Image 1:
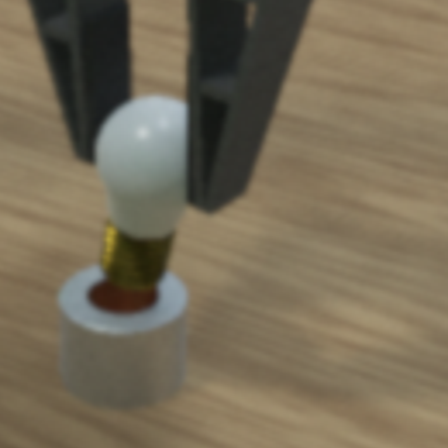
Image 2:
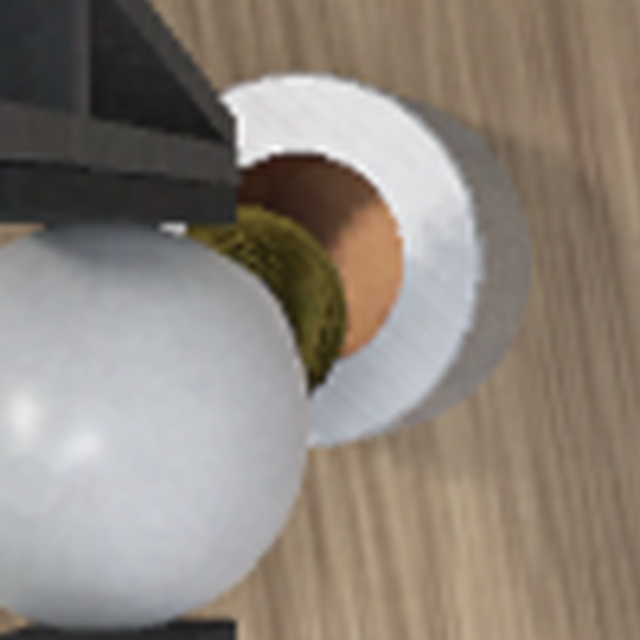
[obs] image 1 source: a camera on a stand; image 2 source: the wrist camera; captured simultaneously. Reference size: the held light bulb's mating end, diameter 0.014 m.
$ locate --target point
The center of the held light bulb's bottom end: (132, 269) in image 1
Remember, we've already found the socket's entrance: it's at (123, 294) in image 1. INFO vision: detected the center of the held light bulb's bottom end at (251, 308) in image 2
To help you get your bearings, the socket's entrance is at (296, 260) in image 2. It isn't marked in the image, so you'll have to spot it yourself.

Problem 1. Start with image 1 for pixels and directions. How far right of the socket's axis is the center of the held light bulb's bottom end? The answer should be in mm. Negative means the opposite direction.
1.8
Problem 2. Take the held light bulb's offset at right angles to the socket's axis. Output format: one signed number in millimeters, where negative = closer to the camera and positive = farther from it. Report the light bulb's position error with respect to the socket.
-2.8
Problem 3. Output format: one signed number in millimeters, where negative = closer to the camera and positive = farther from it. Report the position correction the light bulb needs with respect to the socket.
2.8
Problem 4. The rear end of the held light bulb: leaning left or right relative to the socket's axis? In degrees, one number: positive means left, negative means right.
-8.8
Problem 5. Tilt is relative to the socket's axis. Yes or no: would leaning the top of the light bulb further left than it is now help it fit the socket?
yes
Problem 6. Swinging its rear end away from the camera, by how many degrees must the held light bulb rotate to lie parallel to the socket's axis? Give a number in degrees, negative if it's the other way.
8.6
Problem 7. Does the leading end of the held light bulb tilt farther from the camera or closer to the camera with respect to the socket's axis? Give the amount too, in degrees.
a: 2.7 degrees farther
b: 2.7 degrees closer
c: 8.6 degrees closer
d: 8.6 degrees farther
d
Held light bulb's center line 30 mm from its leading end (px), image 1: (157, 150)
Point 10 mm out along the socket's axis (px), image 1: (123, 253)
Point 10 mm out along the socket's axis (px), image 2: (256, 259)
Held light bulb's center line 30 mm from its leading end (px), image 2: (96, 431)
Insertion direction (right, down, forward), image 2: [0.20, 0.00, 0.98]
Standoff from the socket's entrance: 7.9 mm
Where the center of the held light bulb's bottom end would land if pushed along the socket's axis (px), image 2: (284, 307)
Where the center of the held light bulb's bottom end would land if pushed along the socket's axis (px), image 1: (132, 302)
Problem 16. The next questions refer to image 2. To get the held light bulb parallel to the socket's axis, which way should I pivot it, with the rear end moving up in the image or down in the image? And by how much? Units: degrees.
Up, 12.3 degrees
